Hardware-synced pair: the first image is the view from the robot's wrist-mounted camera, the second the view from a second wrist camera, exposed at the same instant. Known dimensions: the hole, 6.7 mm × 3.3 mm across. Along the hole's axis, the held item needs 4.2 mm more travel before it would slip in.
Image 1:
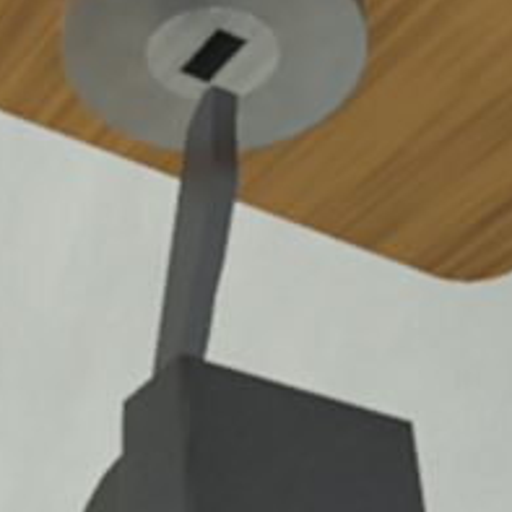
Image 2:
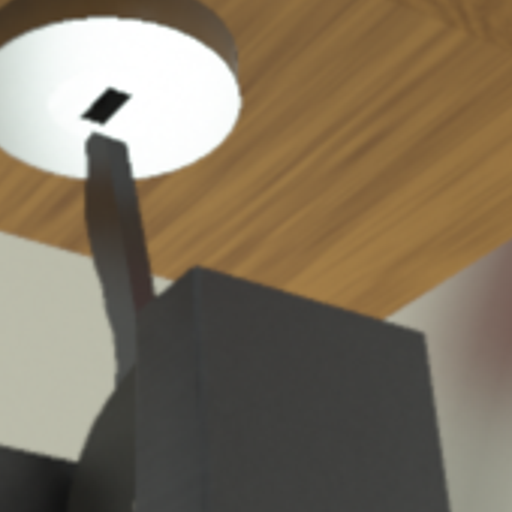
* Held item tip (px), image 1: [220, 92]
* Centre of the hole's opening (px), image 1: [212, 55]
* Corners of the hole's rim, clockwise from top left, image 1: [218, 26], [248, 40], [207, 83], [178, 70]
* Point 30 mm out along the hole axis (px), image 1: [217, 339]
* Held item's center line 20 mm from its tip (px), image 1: [191, 303]
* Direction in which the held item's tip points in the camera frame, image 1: [0.14, -0.95, 0.27]
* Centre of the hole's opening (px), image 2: [106, 105]
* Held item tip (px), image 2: [99, 139]
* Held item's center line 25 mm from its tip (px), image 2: [129, 320]
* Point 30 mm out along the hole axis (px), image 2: [103, 365]
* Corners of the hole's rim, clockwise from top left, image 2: [108, 84], [135, 93], [104, 126], [77, 117]
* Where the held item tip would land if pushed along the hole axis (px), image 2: [99, 105]
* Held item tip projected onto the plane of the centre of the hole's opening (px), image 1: [220, 56]

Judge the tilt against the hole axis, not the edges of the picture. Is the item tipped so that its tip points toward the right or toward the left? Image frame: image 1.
Its tip points toward the right.

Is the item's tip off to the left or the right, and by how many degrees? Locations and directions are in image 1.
The right, 8°

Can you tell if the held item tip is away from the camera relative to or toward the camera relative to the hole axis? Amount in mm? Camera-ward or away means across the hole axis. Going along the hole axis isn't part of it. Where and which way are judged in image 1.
0 mm

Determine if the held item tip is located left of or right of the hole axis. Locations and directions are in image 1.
Right

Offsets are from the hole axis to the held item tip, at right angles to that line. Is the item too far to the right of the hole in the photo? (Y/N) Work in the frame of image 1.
Y

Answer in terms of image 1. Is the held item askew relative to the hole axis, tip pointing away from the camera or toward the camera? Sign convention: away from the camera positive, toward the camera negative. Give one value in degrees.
-13

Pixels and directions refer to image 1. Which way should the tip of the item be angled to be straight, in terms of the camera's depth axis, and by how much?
Away from the camera, 13°

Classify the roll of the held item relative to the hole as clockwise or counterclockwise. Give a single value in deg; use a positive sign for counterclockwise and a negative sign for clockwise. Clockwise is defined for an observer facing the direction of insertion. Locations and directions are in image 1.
1

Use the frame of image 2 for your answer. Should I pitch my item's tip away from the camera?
No.

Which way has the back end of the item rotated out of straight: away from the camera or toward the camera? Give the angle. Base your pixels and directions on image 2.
Toward the camera, 14°
